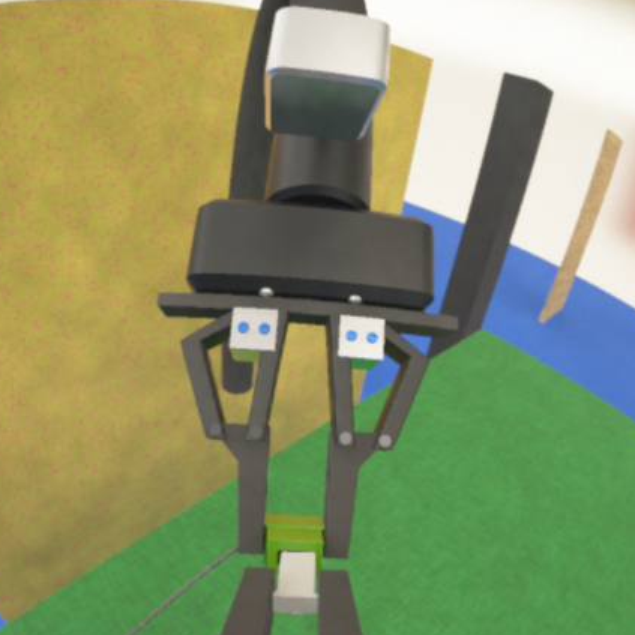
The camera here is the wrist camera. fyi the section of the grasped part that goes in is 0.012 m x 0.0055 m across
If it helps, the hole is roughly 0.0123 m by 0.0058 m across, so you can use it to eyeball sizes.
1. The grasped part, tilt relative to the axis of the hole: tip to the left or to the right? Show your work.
Tip at [298, 558]
20 mm back along its center line: [296, 589]
If it were straight, that would be at [300, 581]
The difference has a component of 4.4 px to the left
At about 3.14 px/mm, that's 4.4 / 3.14 = 1.4 mm
Its back end leans asin(1.4 / 20) = 4° that way, so its tip points to the right
So: right

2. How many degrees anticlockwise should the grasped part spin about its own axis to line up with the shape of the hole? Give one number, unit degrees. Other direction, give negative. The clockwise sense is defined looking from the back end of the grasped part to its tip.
-3

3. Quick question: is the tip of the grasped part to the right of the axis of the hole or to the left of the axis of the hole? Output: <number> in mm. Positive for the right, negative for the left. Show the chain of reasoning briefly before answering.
Tip at [298, 558], hole at [294, 558]
Gap along the axis ≈ 1.1 mm
Pushed straight in, it lands at [298, 557]
Its miss has a component of 4.4 px to the right
Scale that way ≈ 2.78 px/mm
Offset = 4.4 / 2.78 = 1.6 mm
So: 1.6

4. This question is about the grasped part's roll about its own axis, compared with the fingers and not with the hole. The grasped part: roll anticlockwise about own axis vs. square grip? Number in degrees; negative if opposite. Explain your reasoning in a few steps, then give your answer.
Across its tip, its midline runs from [281, 558] to [315, 559]
Square in the fingers, that would run from [281, 558] to [315, 559]
So it's rolled about 0°
So: 0

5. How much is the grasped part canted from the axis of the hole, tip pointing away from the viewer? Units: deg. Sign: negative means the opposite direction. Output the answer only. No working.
-8

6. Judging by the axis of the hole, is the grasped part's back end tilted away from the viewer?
yes

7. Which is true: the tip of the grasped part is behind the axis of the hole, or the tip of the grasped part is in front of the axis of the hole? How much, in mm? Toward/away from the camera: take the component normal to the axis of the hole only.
in front, 0.3 mm

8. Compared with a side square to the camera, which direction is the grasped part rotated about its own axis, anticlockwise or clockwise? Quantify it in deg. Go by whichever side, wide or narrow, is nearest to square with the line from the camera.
anticlockwise, 3°

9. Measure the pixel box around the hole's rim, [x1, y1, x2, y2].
[276, 549, 311, 566]

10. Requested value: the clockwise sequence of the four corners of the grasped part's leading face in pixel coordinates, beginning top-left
[281, 551], [315, 552], [315, 565], [281, 564]

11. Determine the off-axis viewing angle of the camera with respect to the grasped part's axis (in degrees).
30°
